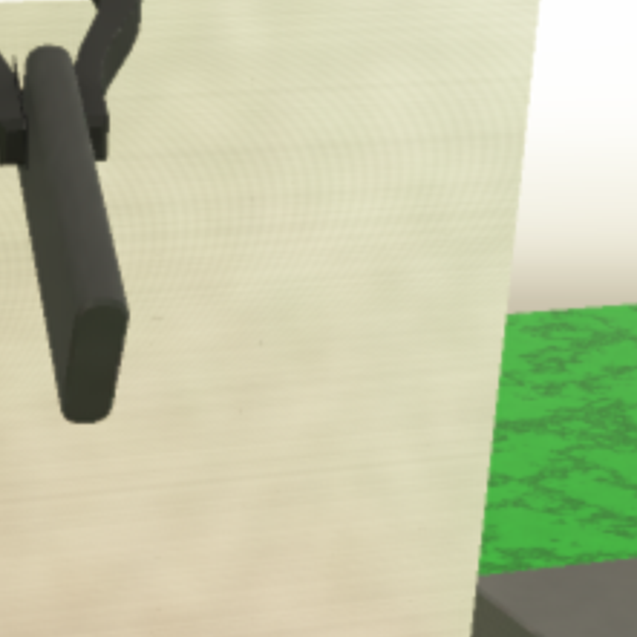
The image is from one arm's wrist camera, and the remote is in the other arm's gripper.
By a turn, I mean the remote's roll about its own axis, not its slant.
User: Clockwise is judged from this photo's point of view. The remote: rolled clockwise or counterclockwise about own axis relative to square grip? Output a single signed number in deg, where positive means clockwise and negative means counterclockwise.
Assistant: 5

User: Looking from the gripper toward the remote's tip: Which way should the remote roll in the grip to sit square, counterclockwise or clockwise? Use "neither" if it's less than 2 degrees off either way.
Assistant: Clockwise

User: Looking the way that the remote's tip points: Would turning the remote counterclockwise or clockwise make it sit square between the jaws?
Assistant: Clockwise

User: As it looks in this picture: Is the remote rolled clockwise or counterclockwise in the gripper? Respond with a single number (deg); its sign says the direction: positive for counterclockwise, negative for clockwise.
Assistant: -5
